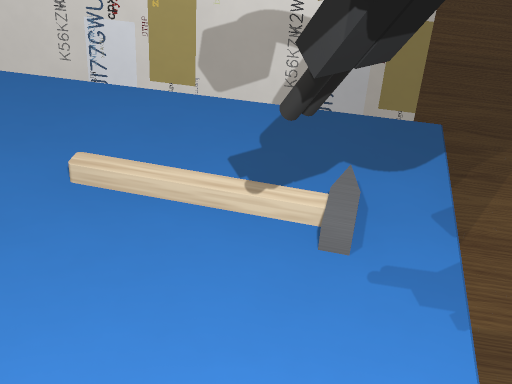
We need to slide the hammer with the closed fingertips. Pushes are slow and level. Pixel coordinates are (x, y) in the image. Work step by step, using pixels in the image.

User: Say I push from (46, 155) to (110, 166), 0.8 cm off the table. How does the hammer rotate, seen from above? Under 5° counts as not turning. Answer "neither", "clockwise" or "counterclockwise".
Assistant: Center of mass: (321, 208)
Looking along the push, its line passes 1.5 cm left of the center of mass.
The fingertip meets that side 39° from head-on, so it slides along it, and the force ends up near the center of mass.
Answer: neither
